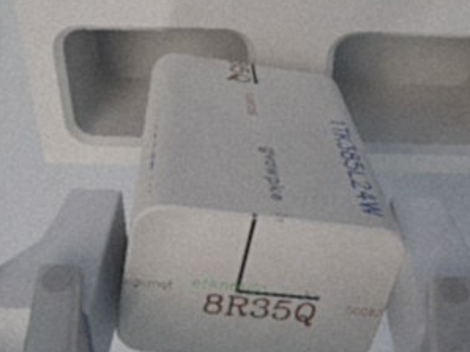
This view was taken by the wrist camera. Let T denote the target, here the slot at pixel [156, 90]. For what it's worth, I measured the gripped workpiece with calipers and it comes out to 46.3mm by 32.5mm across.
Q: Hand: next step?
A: Swing the gripped workpiece's tail end 5 degrees left and 6 degrees to the far side, pivoting on its leading end. Roll it 11 degrees counterclockwise, as seen from its tail end. Shift the gripped workpiece 21.8 mm left and 1.0 mm to the near side. Then push it straight in.
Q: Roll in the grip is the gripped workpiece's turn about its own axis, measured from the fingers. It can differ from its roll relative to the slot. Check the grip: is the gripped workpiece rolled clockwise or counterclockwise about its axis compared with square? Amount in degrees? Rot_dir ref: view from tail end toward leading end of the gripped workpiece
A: 10 degrees clockwise
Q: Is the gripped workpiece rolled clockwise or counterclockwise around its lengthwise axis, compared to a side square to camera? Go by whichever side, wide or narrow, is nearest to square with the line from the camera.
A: Clockwise
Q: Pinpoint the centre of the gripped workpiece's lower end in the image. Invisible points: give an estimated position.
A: (238, 120)
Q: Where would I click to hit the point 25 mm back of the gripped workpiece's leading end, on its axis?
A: (245, 179)
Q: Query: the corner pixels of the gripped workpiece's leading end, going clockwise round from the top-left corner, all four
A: (157, 51), (339, 78), (310, 181), (141, 161)
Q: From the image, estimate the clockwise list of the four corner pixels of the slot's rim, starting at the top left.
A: (57, 32), (248, 36), (247, 144), (74, 139)
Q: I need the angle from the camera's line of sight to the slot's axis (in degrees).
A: 35
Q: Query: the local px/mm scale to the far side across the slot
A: 3.2
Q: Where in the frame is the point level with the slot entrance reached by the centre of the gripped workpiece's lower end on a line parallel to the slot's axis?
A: (239, 107)
